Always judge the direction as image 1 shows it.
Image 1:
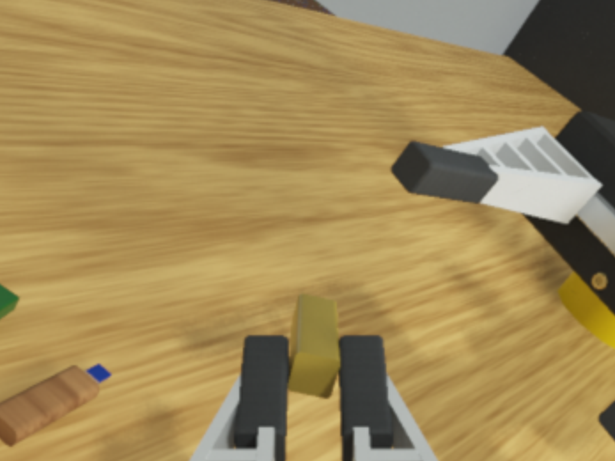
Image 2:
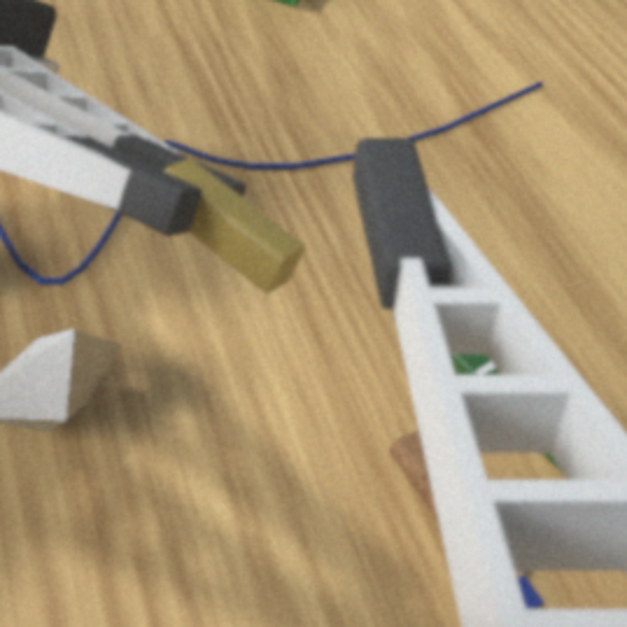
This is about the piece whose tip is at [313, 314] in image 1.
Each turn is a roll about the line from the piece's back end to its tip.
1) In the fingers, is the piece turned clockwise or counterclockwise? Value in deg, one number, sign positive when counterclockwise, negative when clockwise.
-13

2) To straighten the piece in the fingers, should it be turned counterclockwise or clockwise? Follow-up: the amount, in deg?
Counterclockwise, 13°
